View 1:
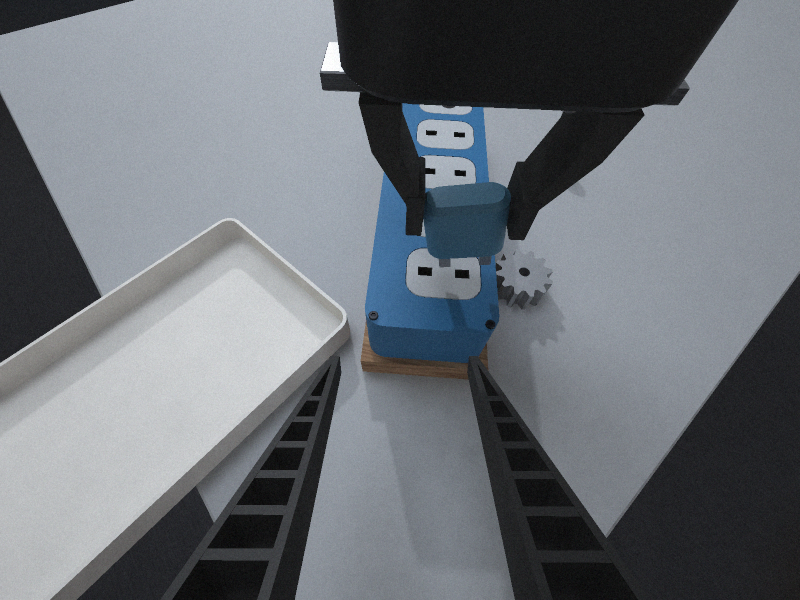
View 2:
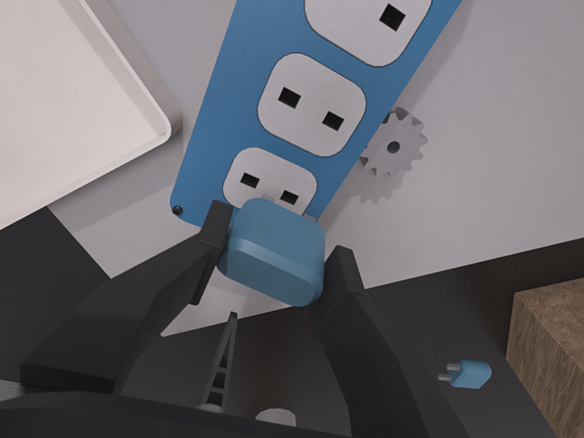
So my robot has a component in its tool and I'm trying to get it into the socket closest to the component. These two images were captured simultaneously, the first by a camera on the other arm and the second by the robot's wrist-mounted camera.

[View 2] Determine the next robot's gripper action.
Tilt the component's tail end 9.1° to the right and 3.6° away from the viewer, pivoting on its leading end. Move the component 9 mm to the left and 5 mm toward the viewer. Then push it straight in.
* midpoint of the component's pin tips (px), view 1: (464, 263)
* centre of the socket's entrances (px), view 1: (443, 272)
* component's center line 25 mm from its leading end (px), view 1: (464, 234)
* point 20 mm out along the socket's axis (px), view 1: (448, 251)
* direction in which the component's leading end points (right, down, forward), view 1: [0.15, 0.50, 0.85]
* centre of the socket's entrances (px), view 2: (270, 189)
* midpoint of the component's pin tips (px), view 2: (288, 208)
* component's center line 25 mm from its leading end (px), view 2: (279, 236)
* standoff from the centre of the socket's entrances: 11 mm
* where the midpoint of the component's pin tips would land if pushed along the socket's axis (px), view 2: (288, 197)
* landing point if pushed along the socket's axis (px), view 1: (461, 274)
